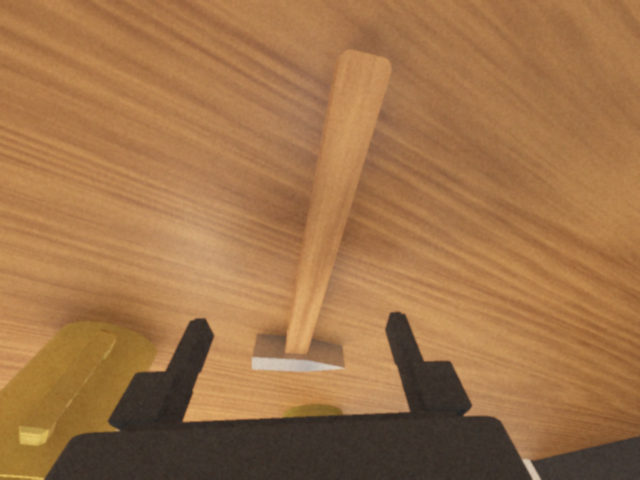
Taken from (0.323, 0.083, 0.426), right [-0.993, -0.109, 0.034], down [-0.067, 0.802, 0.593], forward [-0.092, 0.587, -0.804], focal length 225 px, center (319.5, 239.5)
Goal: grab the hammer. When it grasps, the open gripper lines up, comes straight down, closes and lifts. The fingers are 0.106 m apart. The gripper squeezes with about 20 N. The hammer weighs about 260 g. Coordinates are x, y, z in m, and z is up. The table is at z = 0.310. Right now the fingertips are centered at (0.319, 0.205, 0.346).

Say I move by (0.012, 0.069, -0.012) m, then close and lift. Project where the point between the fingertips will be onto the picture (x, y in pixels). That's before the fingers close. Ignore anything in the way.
(281, 359)

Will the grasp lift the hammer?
No.
